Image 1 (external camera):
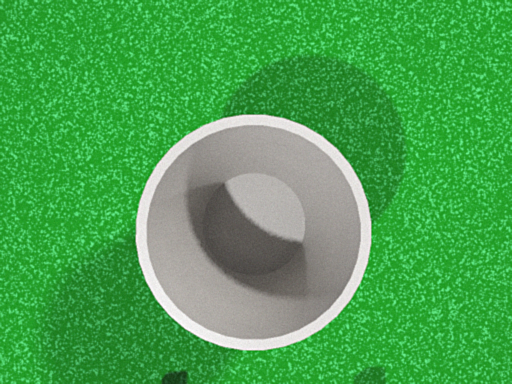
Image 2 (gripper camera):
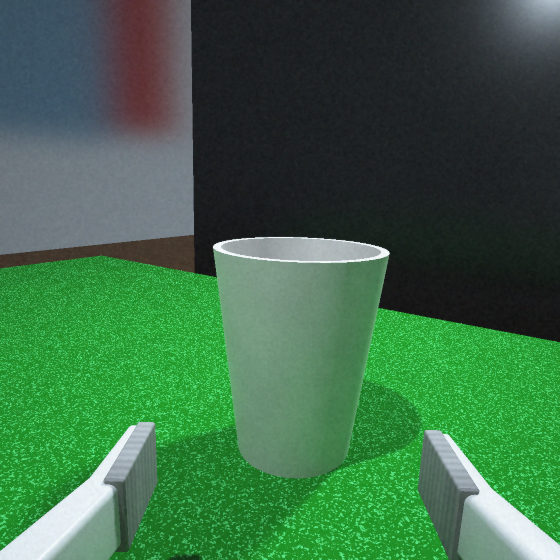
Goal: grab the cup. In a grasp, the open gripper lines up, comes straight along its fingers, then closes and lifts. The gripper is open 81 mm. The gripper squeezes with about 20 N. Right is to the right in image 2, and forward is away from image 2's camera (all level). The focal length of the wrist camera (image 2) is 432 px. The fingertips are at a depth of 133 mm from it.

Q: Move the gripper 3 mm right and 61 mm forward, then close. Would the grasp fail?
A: Yes

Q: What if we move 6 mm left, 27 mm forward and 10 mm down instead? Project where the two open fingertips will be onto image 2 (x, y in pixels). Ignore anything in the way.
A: (162, 434) and (380, 440)

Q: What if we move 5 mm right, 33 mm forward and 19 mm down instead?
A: (193, 445) and (400, 451)

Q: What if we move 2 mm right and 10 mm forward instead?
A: (172, 434) and (418, 441)
